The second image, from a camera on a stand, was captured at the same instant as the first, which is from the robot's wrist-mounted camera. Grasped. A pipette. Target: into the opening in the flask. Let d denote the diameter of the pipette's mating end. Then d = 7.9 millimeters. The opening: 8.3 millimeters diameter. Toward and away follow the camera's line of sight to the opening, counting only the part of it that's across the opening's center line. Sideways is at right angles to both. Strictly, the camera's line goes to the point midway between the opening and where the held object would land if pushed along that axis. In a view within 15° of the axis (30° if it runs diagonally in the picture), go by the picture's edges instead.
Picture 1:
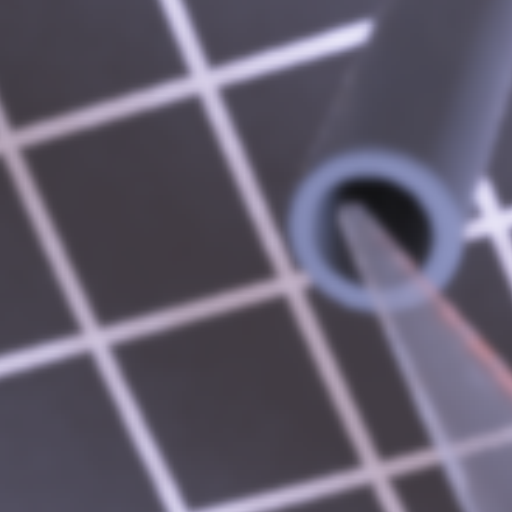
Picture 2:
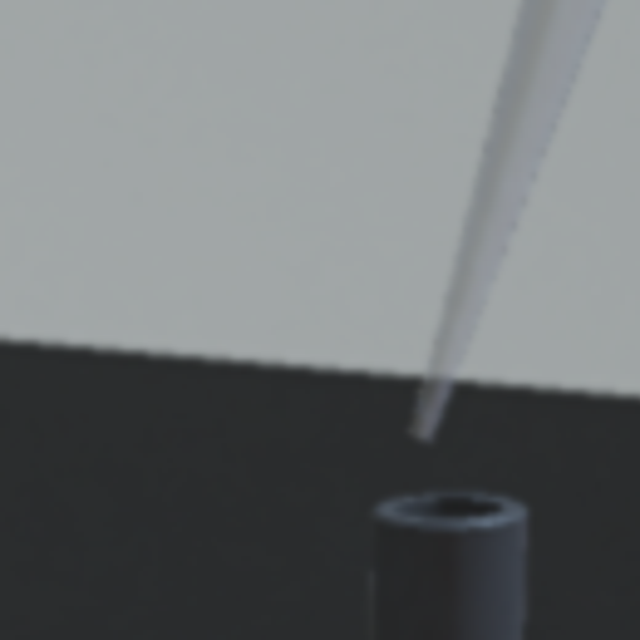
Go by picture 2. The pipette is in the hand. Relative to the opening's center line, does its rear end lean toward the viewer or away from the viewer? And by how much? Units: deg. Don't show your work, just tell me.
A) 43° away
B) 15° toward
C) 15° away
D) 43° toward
C

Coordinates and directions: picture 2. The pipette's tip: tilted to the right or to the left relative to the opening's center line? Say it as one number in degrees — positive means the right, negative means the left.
-16

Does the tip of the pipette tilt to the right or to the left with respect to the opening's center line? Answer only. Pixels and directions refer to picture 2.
left

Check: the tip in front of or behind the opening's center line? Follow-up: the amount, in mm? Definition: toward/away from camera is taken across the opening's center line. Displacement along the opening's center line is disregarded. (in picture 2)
behind, 2.6 mm

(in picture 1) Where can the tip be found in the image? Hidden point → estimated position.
[351, 215]

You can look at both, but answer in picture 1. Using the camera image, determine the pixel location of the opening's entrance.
[372, 232]

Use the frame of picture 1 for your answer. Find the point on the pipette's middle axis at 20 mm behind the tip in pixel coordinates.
[429, 338]

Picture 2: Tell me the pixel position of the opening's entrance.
[448, 508]

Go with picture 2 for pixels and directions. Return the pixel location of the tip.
[420, 438]

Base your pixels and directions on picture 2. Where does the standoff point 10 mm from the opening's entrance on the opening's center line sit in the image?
[452, 382]

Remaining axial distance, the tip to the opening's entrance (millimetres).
5.2 mm

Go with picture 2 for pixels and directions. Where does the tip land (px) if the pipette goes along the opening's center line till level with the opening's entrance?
[418, 502]

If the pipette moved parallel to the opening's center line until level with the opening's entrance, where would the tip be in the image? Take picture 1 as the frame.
[364, 183]

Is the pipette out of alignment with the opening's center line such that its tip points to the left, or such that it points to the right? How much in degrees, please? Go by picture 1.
left, 19°

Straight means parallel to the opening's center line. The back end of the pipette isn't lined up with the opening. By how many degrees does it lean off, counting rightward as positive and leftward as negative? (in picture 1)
+19°

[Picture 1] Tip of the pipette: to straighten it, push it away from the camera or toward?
Toward

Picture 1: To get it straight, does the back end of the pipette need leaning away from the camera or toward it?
Away from the camera
